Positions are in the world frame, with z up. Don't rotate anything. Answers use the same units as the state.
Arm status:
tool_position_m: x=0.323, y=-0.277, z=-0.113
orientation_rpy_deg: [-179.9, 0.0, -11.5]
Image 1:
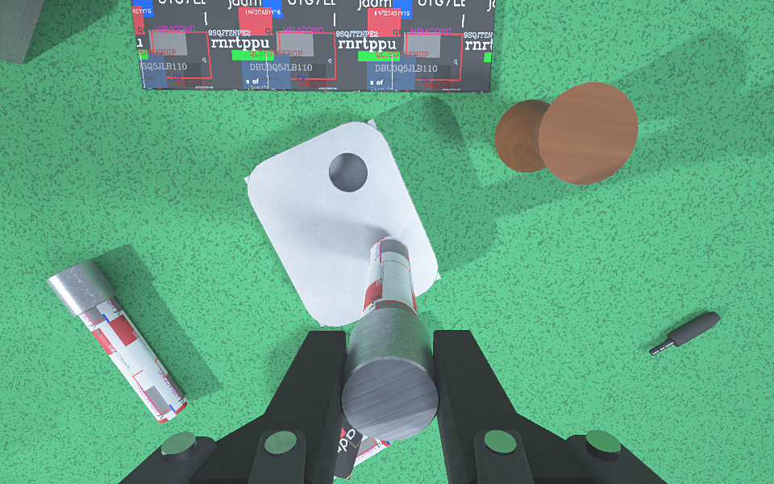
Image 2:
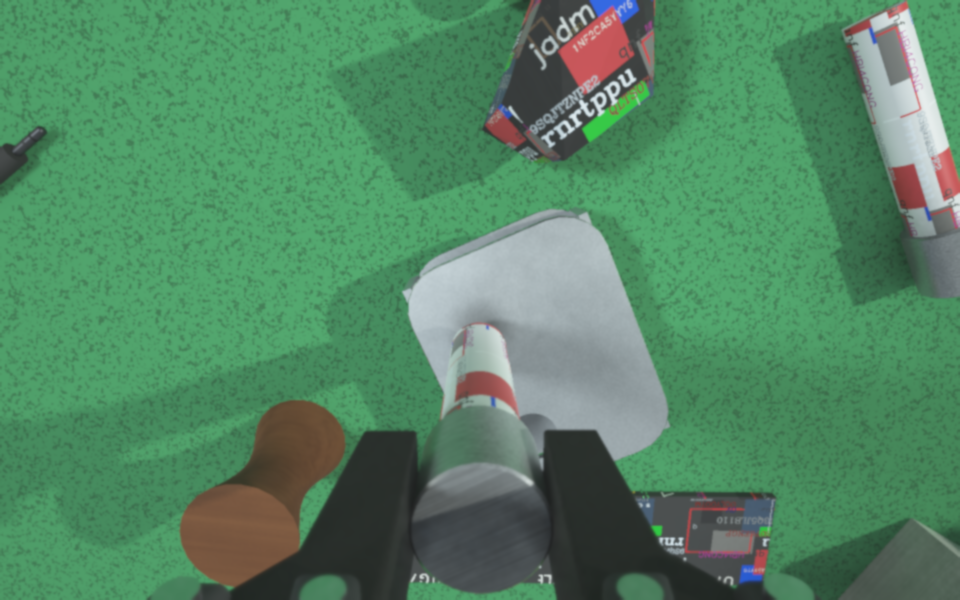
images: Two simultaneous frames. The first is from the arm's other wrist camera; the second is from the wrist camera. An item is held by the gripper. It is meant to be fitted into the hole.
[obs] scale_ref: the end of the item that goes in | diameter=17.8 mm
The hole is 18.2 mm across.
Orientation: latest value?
[-179.9, 0.0, -11.5]
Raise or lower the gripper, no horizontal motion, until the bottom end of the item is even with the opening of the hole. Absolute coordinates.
x=0.323, y=-0.277, z=-0.124
